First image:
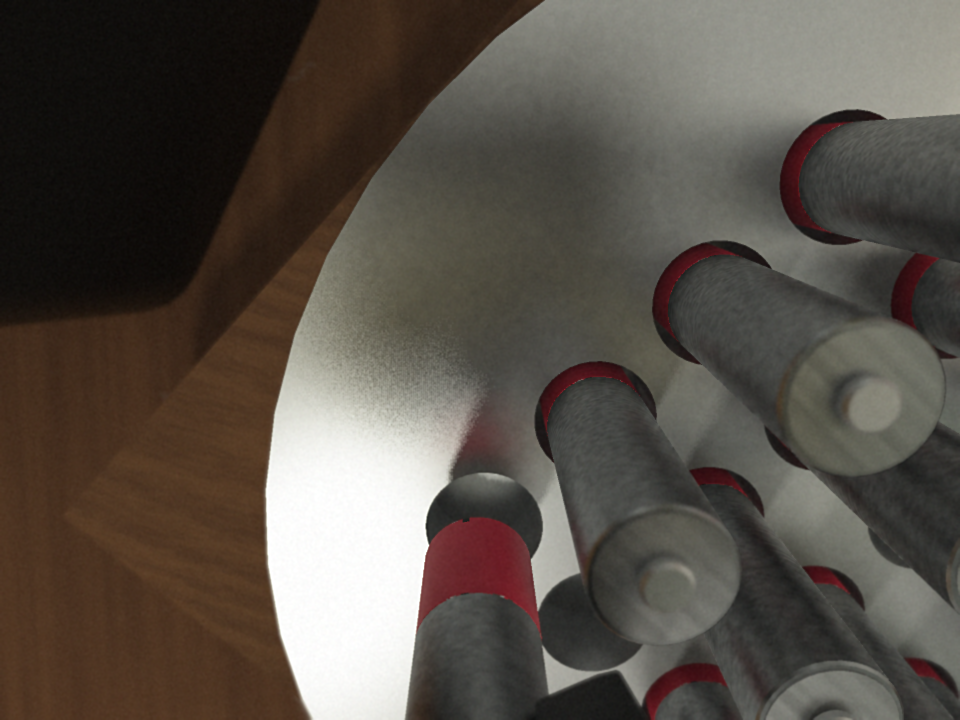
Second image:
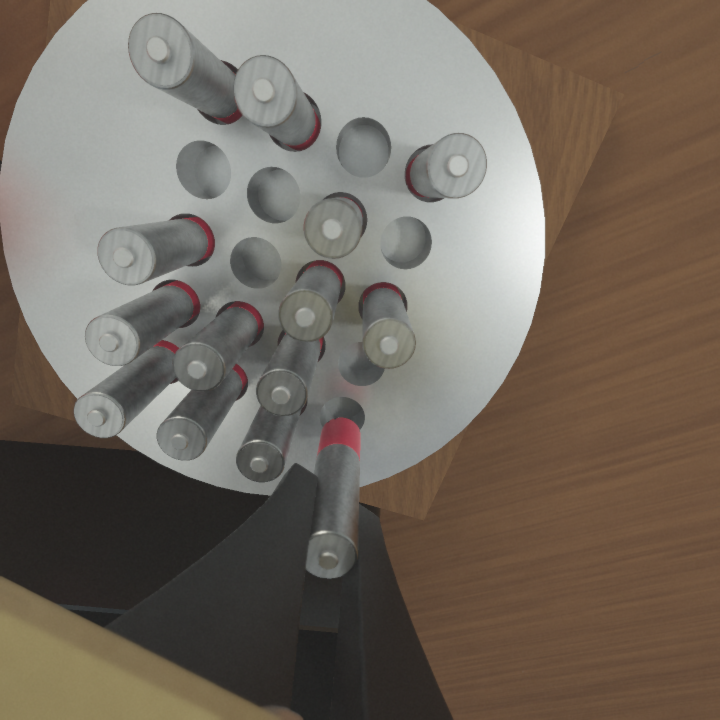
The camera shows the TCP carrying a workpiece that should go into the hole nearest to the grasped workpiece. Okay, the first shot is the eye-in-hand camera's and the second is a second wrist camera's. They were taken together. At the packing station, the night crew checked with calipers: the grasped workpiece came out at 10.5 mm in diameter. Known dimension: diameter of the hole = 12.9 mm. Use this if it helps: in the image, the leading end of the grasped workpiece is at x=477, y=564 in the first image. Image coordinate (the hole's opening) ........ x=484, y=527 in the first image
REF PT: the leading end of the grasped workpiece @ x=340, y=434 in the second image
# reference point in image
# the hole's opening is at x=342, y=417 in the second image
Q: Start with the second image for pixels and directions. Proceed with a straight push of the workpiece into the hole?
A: Yes. It's lined up and straight, so slide it straight in.
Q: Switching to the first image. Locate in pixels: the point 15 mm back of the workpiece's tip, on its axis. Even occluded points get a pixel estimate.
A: x=478, y=658
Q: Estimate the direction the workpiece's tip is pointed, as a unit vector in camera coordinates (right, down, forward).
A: [-0.01, -0.26, 0.97]
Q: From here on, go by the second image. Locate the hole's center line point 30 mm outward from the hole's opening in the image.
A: x=336, y=479
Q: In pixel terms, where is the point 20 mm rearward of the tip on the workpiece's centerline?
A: x=336, y=478
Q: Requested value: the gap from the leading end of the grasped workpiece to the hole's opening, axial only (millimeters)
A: 8.4
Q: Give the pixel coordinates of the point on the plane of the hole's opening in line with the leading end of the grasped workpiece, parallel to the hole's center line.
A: x=342, y=419
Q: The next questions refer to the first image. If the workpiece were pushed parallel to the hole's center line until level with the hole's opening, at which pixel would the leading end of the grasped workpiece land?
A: x=477, y=525
